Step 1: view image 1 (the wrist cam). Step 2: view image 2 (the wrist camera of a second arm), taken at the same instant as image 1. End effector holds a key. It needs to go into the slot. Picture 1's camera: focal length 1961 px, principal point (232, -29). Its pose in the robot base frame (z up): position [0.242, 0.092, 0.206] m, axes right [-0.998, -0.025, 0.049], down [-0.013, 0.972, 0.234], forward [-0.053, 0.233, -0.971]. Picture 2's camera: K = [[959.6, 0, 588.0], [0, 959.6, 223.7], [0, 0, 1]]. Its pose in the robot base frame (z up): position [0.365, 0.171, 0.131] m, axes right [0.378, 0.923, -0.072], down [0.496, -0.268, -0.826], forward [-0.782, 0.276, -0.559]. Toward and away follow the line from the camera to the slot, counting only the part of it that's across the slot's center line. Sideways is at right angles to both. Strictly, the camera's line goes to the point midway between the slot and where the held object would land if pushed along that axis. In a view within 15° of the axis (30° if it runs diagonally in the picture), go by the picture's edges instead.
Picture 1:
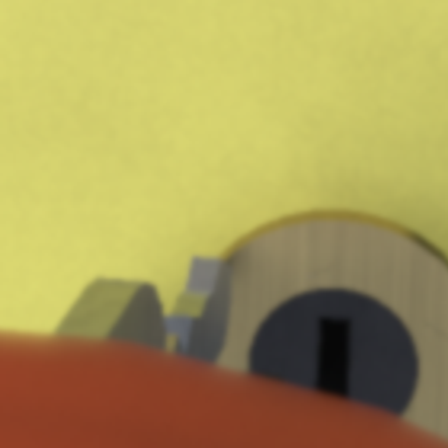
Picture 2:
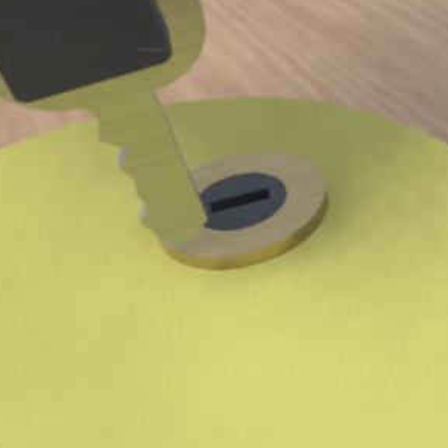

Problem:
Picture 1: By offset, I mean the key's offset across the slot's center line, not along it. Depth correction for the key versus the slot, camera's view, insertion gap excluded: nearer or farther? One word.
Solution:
farther
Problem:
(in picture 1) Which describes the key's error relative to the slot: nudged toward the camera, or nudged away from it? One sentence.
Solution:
It's nudged toward the camera.
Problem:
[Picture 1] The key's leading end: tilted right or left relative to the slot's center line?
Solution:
right
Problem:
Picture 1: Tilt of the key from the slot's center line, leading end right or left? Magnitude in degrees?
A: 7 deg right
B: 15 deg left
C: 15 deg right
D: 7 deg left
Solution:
A
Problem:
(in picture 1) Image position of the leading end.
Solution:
(219, 281)
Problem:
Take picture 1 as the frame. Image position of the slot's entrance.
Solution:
(333, 367)
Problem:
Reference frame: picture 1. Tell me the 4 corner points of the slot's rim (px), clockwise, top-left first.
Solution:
(318, 316), (351, 318), (347, 418), (314, 416)
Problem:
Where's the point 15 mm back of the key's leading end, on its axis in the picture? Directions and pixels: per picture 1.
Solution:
(180, 352)
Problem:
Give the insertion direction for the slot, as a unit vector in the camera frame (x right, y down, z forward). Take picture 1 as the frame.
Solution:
[0.07, -0.23, 0.97]
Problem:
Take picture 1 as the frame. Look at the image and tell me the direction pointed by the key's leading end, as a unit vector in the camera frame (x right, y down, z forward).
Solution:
[0.19, -0.20, 0.96]
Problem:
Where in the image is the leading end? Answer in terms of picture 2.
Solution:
(182, 236)
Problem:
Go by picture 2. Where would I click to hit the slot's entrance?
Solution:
(239, 200)
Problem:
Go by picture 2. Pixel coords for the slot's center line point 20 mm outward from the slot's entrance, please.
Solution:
(203, 93)
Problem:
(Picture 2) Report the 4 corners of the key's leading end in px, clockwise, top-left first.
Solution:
(172, 234), (190, 229), (192, 239), (174, 244)
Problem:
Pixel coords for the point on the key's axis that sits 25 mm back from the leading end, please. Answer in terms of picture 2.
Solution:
(121, 104)
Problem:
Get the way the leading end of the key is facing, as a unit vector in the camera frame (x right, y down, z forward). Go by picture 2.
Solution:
[0.00, 0.68, 0.73]
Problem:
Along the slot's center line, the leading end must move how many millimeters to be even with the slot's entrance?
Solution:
3.2 mm
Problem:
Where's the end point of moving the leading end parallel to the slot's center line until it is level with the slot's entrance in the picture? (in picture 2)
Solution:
(188, 253)
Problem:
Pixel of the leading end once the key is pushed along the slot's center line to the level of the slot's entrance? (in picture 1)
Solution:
(222, 267)
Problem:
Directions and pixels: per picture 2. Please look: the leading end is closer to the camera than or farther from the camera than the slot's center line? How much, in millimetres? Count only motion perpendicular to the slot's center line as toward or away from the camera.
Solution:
closer, 8.8 mm
